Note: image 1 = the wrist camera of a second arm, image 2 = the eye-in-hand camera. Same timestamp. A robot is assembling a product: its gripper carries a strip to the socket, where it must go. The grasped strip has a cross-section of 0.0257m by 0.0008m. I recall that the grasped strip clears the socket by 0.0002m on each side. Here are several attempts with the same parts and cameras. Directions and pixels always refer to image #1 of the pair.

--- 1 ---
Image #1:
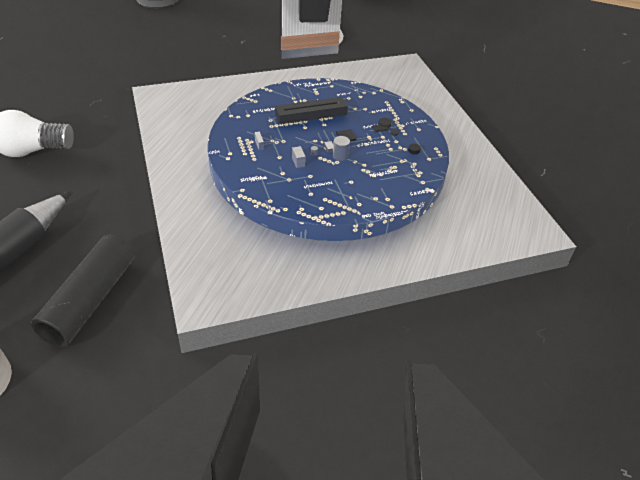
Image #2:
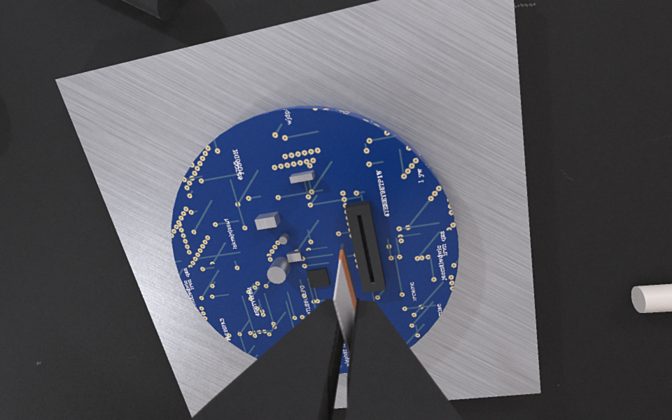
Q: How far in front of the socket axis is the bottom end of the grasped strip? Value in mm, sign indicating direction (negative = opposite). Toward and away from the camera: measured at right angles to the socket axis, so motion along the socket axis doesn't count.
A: +2
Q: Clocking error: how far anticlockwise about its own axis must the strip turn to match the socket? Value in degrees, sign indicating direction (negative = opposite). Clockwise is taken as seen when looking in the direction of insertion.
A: -1
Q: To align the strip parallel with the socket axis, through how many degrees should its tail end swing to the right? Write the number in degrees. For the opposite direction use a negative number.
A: 0
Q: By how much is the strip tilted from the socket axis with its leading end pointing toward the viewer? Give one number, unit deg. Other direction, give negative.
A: +3

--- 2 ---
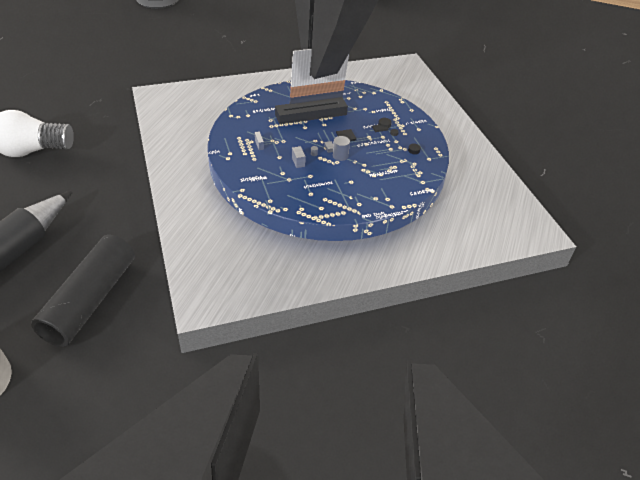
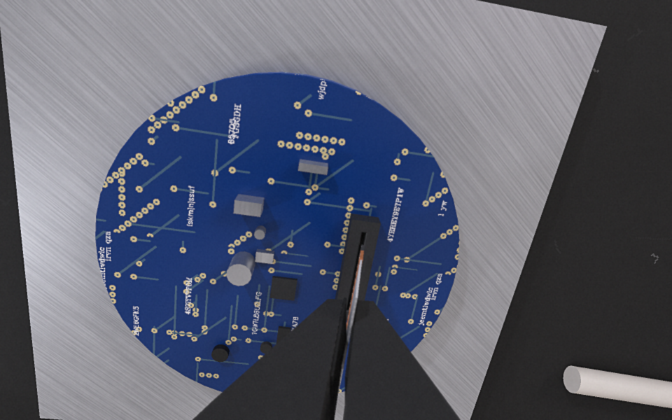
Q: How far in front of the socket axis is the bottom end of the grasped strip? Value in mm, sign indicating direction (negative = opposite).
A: -1
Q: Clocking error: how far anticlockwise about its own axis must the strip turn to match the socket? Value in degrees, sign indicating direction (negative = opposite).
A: 0
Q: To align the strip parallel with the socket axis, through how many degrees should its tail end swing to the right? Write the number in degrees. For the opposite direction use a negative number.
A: -3
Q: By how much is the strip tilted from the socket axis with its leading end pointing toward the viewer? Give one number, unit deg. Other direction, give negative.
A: -8

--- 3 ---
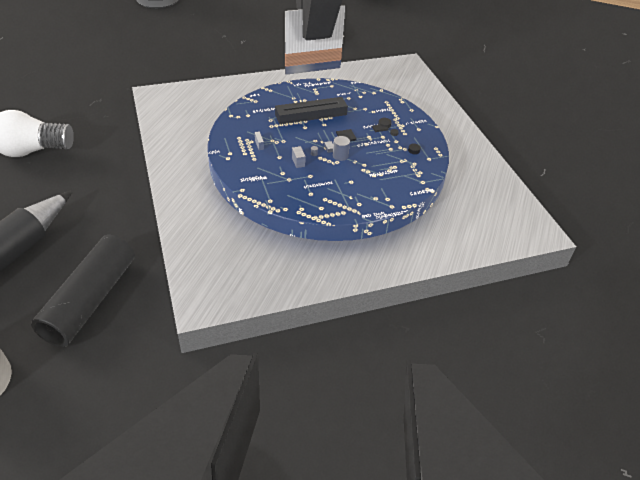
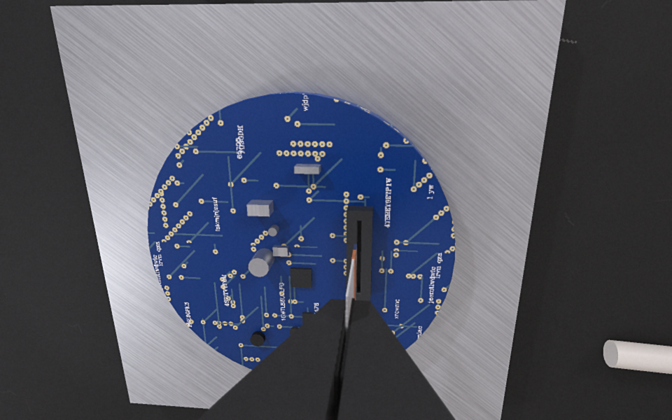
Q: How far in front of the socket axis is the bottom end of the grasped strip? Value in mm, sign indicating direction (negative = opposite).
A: 0
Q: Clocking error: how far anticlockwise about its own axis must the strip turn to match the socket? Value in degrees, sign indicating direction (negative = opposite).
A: 0
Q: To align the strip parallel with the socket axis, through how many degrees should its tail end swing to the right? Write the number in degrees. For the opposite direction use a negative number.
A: 0
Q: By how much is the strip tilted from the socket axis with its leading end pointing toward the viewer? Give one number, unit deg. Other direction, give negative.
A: 0

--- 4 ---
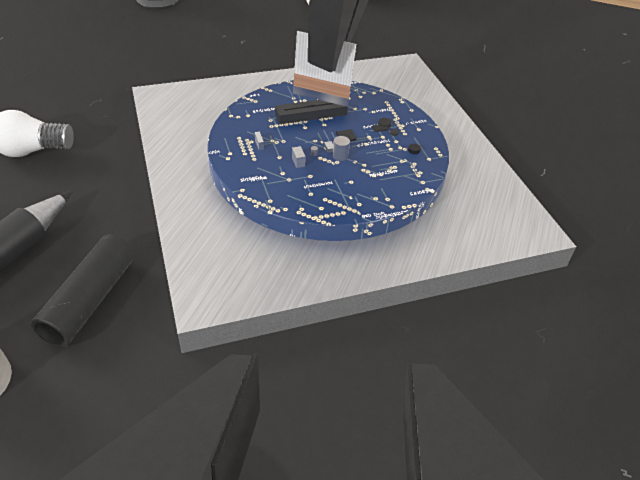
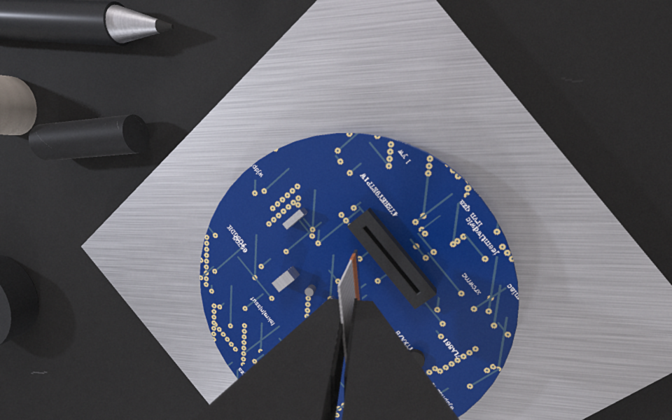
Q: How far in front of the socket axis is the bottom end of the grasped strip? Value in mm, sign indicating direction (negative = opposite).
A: +10
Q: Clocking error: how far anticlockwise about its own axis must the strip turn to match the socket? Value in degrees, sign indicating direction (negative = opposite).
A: +35
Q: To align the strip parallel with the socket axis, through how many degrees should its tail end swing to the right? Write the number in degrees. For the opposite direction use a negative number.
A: -2
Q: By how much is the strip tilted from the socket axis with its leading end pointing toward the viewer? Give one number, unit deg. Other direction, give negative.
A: +3
